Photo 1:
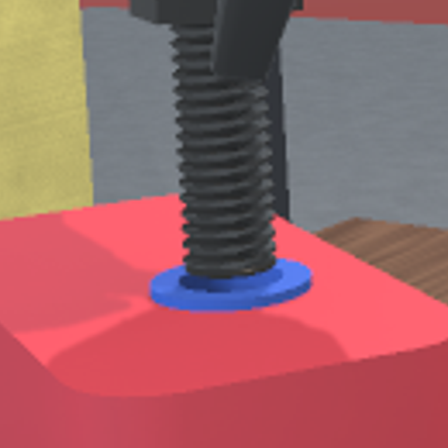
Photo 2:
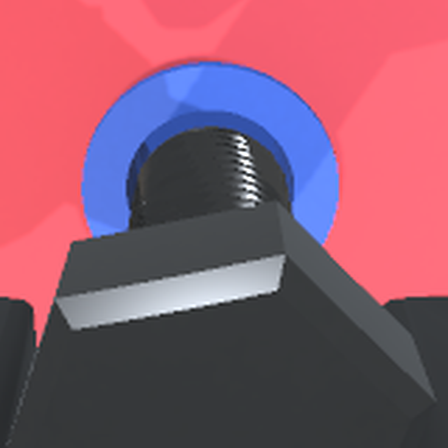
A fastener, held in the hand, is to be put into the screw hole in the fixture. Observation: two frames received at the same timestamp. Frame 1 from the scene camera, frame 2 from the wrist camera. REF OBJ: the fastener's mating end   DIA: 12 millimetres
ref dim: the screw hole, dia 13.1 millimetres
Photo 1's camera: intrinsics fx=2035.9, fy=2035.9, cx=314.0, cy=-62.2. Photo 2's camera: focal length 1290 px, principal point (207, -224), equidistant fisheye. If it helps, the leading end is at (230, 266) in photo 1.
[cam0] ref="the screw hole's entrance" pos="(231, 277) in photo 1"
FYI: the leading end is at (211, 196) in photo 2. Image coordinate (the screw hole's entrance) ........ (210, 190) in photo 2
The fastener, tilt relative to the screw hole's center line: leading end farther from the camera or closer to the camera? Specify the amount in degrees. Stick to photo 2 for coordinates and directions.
0 degrees
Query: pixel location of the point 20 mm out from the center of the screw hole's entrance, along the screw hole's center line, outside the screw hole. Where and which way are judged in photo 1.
(220, 118)
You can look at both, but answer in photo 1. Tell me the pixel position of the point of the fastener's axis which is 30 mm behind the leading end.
(216, 26)
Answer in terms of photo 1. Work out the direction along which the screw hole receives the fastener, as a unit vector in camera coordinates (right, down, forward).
[0.06, 0.99, 0.10]
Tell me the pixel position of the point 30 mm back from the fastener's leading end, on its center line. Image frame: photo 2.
(212, 364)
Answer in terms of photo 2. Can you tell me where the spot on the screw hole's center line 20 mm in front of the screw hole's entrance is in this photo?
(211, 285)
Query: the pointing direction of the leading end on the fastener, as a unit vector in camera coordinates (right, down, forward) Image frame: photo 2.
[0.00, 0.01, 1.00]
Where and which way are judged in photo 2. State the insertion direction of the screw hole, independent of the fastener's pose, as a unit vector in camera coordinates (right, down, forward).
[0.00, 0.01, 1.00]
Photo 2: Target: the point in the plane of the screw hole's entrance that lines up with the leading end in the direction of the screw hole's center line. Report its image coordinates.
(210, 191)
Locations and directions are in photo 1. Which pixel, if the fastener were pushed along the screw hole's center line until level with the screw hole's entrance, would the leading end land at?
(231, 277)
